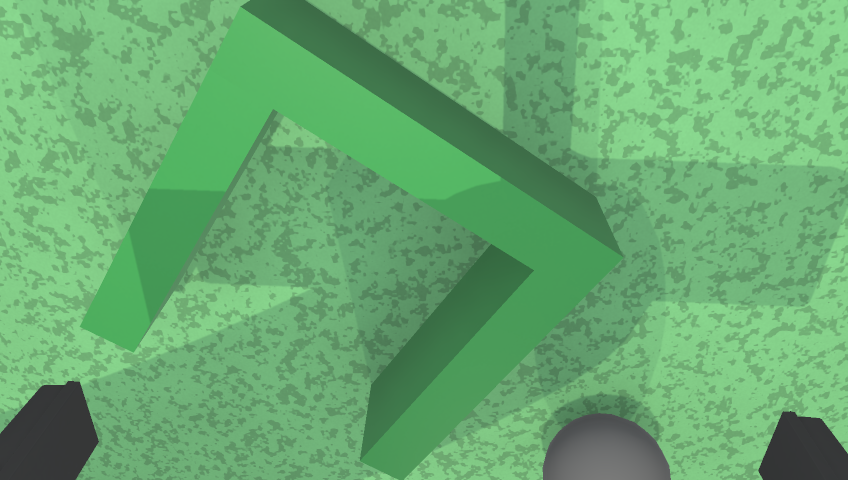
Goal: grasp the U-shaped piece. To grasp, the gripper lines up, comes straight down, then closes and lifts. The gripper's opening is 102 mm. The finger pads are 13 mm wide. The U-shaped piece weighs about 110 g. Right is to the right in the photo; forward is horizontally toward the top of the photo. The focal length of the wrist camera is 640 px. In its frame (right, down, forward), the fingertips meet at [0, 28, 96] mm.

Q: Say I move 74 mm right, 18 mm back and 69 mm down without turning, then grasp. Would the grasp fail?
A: Yes.
